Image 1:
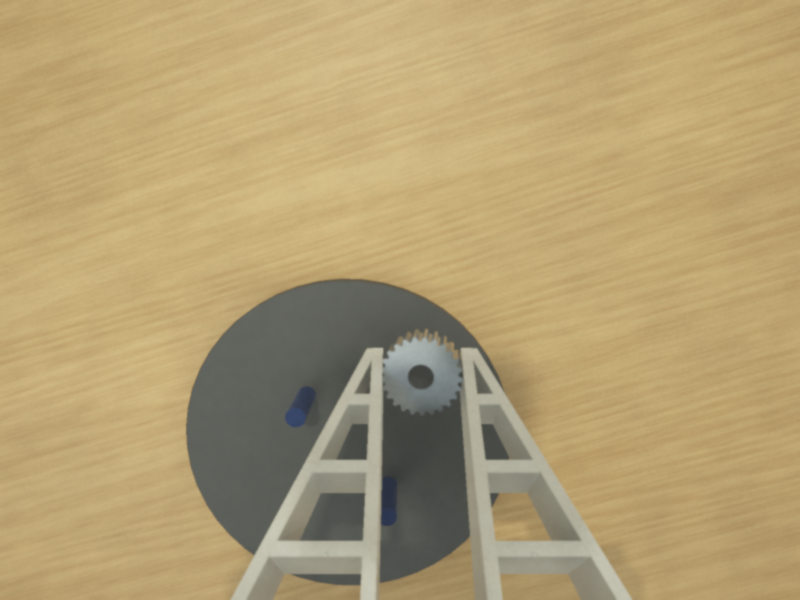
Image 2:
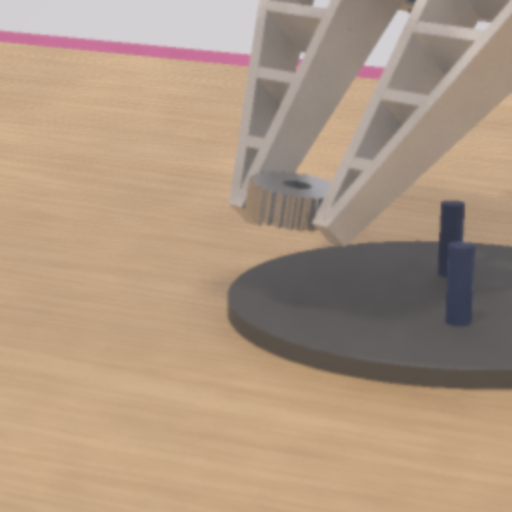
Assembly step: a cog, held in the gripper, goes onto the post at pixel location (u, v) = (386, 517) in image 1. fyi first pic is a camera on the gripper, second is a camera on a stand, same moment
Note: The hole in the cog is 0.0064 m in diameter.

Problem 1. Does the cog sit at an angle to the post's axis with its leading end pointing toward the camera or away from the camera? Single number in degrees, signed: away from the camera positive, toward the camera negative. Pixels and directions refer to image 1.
-3
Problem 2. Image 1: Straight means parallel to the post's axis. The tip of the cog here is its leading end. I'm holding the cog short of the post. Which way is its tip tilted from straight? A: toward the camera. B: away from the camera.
A
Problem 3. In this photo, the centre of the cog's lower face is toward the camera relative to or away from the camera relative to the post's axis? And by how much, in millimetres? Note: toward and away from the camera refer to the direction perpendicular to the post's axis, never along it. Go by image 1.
toward, 43.6 mm
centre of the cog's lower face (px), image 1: (422, 366)
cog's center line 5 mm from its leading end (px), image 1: (421, 374)
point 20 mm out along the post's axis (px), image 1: (384, 567)
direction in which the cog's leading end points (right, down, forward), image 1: [0.11, -0.22, 0.97]
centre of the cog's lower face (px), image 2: (292, 217)
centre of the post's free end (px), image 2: (453, 202)
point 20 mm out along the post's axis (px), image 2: (457, 115)
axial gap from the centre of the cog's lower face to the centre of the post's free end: 2.3 mm
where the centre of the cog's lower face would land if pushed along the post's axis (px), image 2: (292, 227)
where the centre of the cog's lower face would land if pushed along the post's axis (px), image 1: (422, 364)
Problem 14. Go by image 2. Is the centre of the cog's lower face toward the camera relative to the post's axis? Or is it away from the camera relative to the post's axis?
toward
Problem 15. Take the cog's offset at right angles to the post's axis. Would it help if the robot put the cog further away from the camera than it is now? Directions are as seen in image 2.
Yes
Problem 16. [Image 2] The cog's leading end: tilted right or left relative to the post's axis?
left
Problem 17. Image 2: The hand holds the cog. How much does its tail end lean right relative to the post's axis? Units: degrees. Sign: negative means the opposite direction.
7
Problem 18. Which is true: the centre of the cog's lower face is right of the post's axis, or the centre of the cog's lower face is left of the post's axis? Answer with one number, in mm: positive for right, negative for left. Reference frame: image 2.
-34.8
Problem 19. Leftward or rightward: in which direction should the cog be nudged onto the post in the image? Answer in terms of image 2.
Rightward
